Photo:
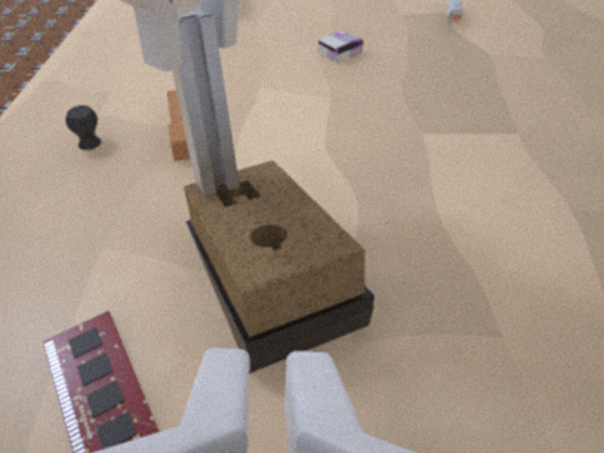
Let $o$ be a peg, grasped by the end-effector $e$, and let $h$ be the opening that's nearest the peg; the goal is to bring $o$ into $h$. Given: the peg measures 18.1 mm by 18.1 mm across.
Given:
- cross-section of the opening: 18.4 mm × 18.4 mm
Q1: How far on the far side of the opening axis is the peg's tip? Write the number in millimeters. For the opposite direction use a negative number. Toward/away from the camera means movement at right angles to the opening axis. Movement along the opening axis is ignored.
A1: 8.8

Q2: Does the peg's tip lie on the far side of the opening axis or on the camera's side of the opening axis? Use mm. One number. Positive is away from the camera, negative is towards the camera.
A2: 8.8

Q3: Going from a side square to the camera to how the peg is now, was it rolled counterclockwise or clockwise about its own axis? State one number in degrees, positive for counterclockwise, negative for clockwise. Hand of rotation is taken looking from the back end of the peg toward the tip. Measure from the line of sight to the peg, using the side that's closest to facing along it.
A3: 12

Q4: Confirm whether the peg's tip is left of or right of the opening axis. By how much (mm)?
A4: Left, 8.9 mm

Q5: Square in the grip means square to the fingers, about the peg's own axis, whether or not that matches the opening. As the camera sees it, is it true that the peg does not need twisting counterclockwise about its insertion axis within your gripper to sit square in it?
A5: No

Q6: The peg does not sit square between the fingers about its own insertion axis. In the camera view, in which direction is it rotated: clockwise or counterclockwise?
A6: Clockwise
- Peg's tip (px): (216, 184)
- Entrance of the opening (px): (236, 193)
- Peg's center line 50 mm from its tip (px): (199, 87)
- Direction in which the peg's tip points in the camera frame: [0.13, 0.84, 0.52]
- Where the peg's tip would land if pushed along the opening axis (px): (217, 187)
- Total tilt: 0°
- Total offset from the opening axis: 12.5 mm
